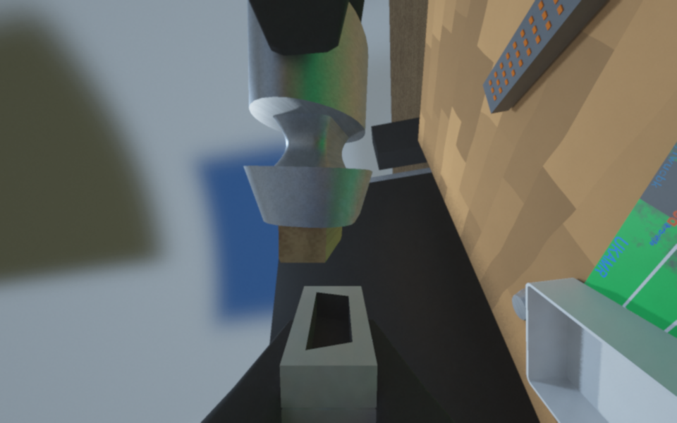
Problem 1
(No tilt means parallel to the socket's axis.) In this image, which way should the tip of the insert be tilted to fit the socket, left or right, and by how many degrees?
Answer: Right, 2 degrees
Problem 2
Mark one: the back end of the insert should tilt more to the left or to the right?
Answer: left
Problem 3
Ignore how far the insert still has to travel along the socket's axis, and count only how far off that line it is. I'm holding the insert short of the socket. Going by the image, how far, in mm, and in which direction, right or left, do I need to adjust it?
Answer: 4.0 mm, right
